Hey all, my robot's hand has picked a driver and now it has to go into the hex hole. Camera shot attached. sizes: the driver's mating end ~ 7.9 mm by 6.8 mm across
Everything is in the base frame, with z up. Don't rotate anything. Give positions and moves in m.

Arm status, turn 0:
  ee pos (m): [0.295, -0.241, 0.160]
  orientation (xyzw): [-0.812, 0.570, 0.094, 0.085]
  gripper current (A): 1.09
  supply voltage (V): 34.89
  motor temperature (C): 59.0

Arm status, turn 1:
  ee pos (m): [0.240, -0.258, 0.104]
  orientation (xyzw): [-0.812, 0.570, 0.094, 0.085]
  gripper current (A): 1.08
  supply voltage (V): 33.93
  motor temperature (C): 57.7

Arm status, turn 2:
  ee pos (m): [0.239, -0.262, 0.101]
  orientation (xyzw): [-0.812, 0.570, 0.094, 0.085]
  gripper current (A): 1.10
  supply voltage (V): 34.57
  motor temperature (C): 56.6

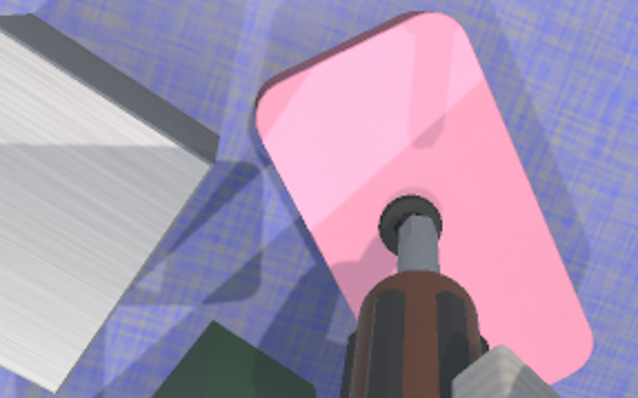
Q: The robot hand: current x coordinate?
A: 0.239
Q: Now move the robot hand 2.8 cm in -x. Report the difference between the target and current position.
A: [-0.028, 0.000, 0.000]
